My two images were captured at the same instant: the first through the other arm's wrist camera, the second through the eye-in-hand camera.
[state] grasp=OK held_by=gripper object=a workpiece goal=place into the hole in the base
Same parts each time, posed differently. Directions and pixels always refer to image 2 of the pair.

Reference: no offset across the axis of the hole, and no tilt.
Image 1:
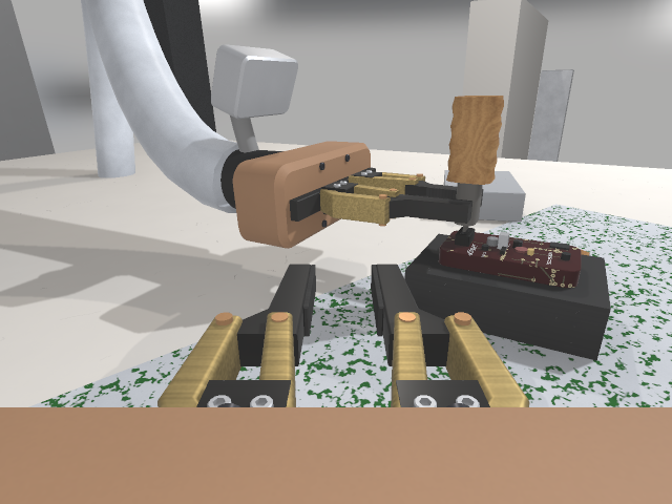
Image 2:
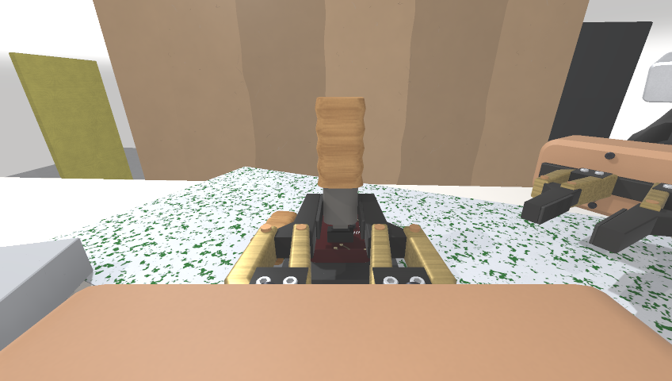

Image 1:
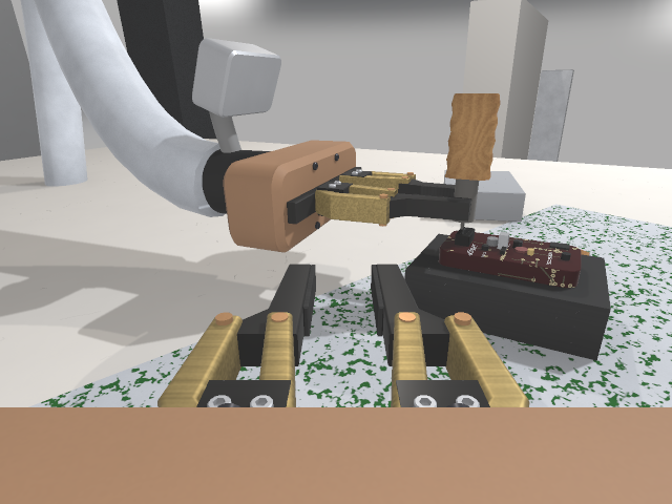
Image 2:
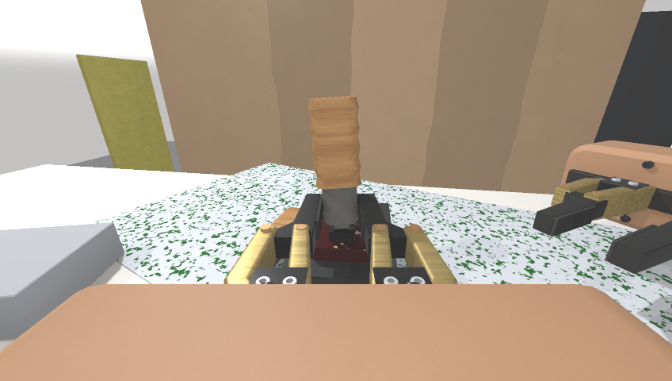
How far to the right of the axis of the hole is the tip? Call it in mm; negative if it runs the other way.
-0.2
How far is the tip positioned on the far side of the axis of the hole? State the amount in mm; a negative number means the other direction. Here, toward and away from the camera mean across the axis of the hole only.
-2.1
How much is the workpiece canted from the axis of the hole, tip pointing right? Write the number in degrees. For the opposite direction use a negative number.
4
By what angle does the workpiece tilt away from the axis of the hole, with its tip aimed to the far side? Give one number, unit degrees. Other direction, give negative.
0
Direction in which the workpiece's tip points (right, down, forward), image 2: [0.06, 0.93, 0.36]

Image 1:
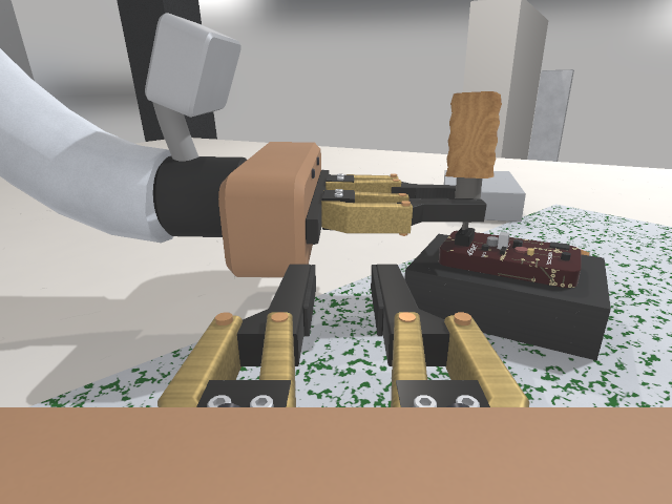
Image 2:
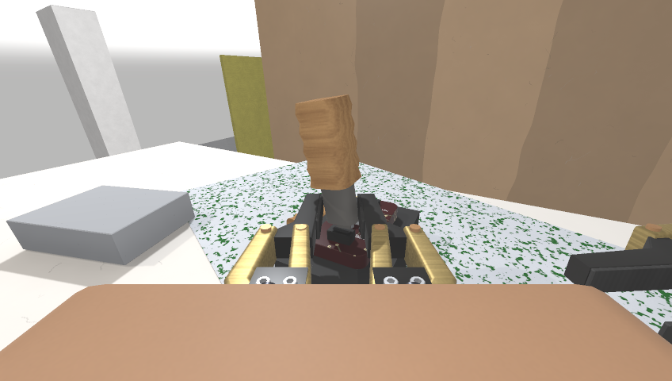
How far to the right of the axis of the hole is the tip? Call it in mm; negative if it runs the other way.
2.0
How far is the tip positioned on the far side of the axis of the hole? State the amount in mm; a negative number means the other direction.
-1.0
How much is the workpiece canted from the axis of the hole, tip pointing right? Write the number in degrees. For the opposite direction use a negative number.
8
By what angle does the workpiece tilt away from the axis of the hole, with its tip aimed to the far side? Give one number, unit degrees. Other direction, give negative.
-2
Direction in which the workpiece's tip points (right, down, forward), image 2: [0.15, 0.92, 0.37]
